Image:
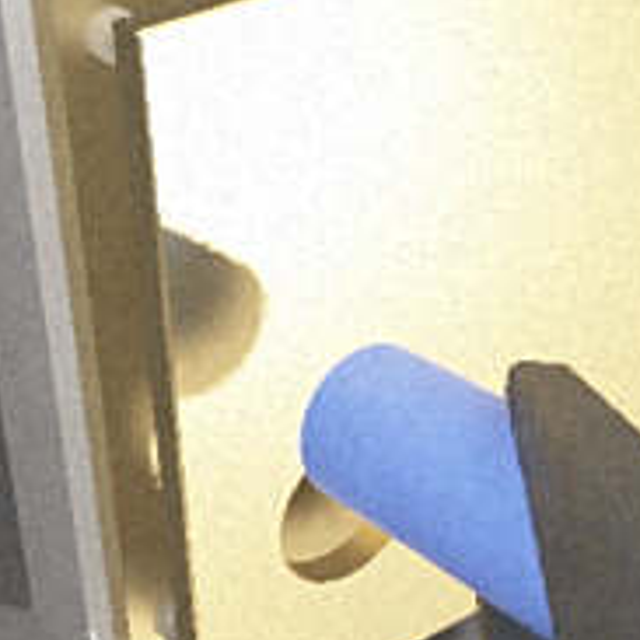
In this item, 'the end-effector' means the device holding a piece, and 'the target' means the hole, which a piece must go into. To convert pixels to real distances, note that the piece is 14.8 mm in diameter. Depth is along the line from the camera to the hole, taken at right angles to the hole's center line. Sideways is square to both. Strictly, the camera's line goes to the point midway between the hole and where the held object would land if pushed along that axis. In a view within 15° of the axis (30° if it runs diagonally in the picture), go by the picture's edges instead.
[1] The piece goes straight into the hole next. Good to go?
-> No. Tilt the piece's tail end 4 degrees toward the bottom of the picture and 3 degrees further from the camera, pivoting on its leading end. Move the piece 7.7 mm toward the bottom of the picture and 23.0 mm further from the camera. Then slide it straight in.
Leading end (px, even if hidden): [357, 415]
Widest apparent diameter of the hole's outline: 171 px
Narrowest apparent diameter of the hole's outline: 110 px
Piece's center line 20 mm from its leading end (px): [517, 508]
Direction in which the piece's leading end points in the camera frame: [-0.51, -0.29, 0.81]
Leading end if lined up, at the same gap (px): [432, 575]
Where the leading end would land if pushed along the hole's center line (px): [270, 354]
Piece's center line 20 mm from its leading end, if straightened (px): [515, 527]
